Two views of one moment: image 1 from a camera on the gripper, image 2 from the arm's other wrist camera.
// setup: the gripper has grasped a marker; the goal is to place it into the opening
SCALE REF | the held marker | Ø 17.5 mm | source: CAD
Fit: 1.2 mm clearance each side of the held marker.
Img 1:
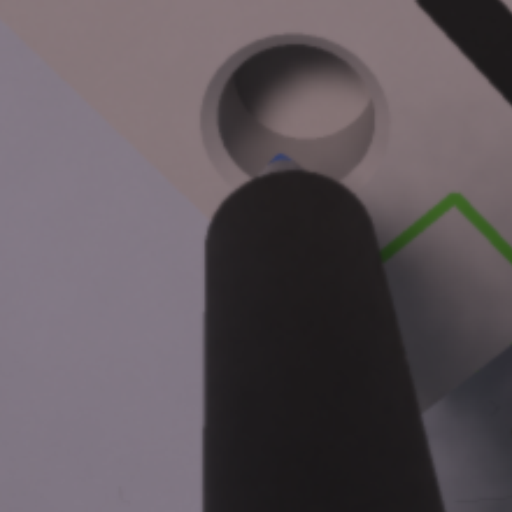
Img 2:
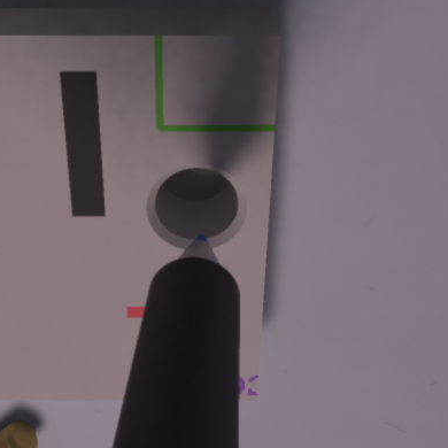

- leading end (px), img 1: (280, 160)
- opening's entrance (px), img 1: (295, 124)
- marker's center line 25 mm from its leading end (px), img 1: (291, 255)
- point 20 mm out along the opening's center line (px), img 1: (284, 187)
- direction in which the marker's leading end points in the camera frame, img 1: [-0.13, -0.37, 0.92]
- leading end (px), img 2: (201, 238)
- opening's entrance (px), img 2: (196, 208)
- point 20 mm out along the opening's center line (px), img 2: (198, 257)
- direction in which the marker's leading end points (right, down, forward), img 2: [0.09, -0.39, 0.92]
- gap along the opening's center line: 11.7 mm
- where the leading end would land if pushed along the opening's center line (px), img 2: (200, 210)
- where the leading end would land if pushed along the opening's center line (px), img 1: (287, 125)

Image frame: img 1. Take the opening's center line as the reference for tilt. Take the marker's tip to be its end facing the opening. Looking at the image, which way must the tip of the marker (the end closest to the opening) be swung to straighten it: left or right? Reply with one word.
right

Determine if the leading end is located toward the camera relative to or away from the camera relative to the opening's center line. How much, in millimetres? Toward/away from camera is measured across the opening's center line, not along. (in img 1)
0.3 mm away

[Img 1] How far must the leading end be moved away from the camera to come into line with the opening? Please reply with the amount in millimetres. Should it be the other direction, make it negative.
-0.3
